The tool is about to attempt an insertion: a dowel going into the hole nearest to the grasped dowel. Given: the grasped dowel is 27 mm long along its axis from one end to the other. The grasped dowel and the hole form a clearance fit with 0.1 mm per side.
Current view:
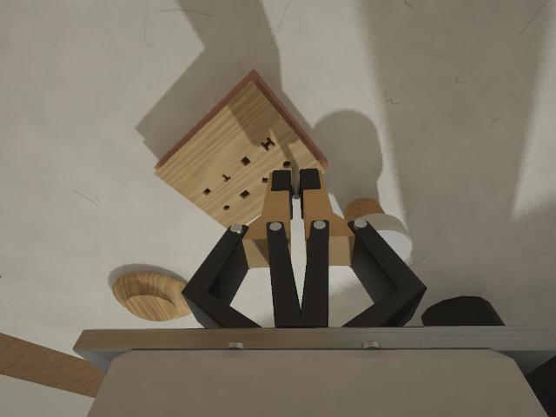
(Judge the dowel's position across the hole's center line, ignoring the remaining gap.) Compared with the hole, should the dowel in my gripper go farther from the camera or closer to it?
It should go closer to the camera.
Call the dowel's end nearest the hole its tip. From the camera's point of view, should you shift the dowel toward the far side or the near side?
The near side
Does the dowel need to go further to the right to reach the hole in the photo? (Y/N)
N
